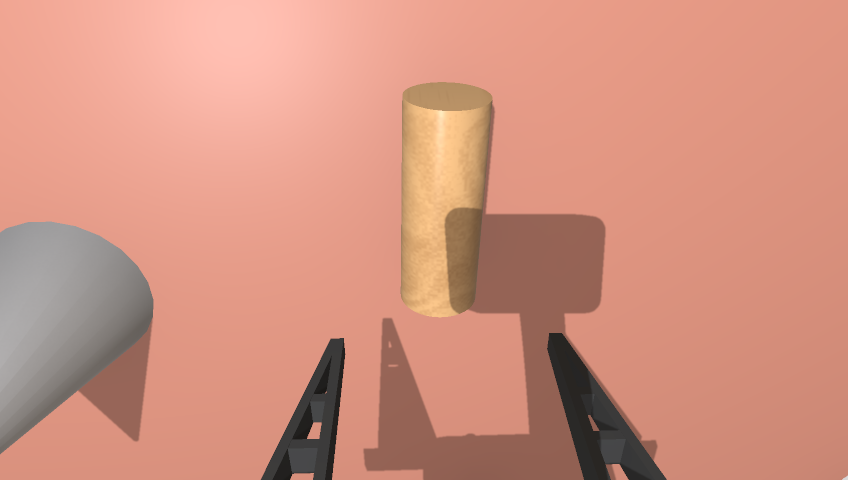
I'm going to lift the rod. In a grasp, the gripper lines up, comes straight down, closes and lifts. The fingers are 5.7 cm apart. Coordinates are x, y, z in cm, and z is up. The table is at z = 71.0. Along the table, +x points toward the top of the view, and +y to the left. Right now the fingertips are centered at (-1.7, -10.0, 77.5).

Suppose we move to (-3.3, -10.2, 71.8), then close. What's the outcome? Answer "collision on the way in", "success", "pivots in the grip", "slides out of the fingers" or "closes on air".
success

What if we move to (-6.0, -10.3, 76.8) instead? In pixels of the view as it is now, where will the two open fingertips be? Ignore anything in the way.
(363, 434) and (538, 429)

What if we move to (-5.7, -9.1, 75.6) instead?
(331, 401) and (498, 397)
